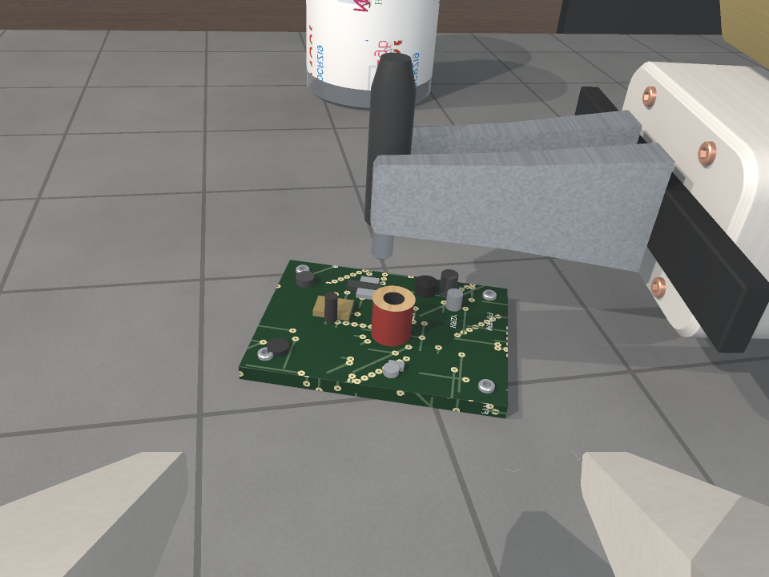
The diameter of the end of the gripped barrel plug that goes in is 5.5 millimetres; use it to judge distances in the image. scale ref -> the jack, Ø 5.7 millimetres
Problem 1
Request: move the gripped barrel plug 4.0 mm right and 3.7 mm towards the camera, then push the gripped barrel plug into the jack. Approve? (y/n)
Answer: Yes. It's already straight, so go ahead.

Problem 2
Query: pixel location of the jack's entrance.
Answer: (393, 298)

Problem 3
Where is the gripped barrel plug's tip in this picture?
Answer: (381, 255)

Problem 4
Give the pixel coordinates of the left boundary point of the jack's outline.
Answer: (383, 297)

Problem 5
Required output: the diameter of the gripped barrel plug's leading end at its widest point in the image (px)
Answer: 15 px

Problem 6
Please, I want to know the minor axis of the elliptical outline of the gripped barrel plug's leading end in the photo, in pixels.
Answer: 8 px

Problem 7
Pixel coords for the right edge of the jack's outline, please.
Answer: (404, 299)

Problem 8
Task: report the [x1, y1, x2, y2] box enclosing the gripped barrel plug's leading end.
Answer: [374, 251, 389, 259]

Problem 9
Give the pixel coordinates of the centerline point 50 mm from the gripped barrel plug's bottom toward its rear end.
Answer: (395, 62)

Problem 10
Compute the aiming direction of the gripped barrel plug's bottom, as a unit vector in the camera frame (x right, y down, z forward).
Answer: [-0.06, 0.81, 0.58]

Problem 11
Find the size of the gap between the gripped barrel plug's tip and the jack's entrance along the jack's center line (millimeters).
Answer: 10.7 mm

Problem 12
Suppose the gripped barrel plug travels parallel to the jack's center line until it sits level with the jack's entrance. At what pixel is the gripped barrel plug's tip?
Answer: (379, 289)

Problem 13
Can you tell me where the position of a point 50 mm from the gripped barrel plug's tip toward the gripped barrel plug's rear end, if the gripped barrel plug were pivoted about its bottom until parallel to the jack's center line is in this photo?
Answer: (395, 62)
